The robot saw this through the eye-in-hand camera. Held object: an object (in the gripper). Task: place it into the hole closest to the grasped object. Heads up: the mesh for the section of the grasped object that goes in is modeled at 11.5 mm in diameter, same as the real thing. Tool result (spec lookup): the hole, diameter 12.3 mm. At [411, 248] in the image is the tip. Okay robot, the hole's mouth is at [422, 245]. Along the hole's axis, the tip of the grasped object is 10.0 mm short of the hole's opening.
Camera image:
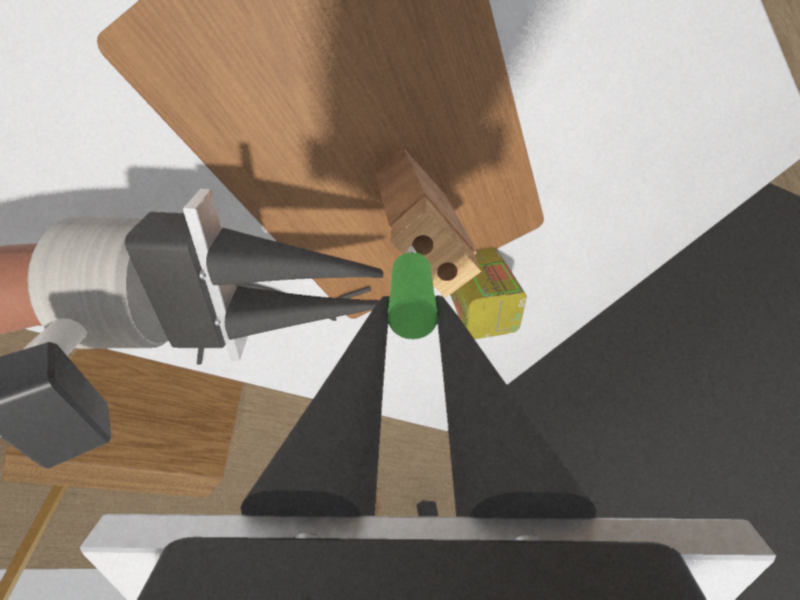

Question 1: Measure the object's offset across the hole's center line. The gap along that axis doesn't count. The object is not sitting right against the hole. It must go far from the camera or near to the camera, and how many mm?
Far from the camera, by 3 mm.
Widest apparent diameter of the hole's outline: 22 px
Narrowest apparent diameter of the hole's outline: 20 px
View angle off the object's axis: 22 degrees
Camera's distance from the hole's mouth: 20.1 cm
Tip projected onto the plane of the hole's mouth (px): [411, 241]
